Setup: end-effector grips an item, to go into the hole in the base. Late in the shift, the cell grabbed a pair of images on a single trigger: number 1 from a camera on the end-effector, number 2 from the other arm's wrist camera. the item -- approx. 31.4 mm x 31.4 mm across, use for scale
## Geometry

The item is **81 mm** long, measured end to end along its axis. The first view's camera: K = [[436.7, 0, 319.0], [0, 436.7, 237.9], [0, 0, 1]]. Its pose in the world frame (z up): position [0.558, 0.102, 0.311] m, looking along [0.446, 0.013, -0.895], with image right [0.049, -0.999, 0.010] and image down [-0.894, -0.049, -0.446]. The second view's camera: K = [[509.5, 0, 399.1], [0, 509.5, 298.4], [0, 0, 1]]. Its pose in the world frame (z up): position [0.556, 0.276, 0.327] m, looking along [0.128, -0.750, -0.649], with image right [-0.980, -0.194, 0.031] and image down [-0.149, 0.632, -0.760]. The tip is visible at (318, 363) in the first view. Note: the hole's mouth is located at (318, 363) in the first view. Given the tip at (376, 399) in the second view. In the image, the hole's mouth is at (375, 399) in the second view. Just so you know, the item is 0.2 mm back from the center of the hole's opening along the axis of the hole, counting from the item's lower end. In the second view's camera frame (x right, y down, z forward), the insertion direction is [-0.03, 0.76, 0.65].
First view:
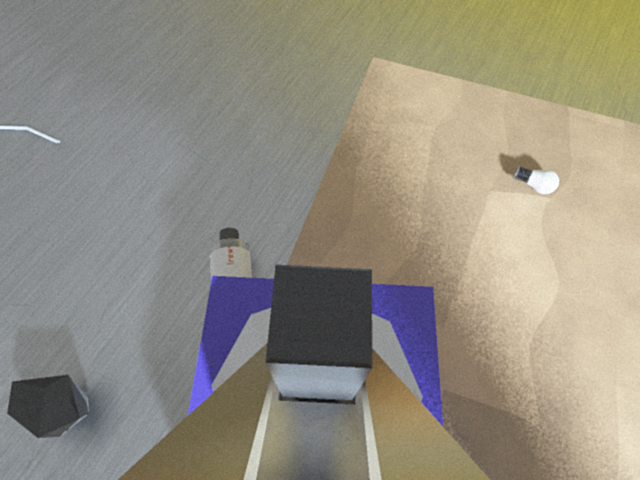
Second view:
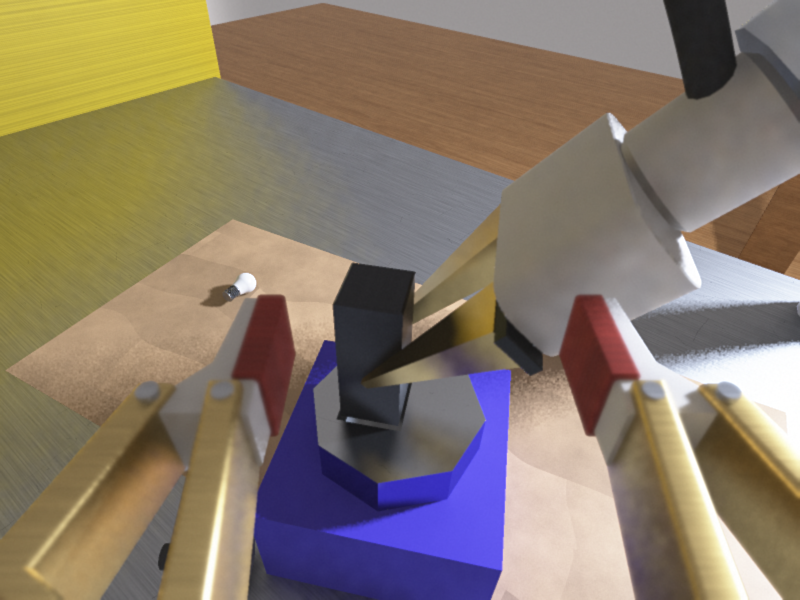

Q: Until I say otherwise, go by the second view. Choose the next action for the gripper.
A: It's lined up and straight, so guide it straight in.

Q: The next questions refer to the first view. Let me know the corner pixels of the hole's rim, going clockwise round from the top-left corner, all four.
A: (284, 324), (356, 328), (355, 404), (278, 400)

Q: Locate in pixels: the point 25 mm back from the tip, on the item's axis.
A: (319, 352)

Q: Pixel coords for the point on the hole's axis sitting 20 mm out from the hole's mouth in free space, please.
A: (319, 354)

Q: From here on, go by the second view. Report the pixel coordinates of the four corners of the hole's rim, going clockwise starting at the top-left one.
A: (353, 370), (412, 381), (400, 431), (336, 419)

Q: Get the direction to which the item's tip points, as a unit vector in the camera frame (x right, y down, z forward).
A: [-0.03, 0.76, 0.65]

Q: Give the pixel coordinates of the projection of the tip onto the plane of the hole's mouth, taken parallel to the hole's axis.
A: (376, 399)

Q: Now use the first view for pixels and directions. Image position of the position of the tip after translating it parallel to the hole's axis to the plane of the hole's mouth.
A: (318, 363)
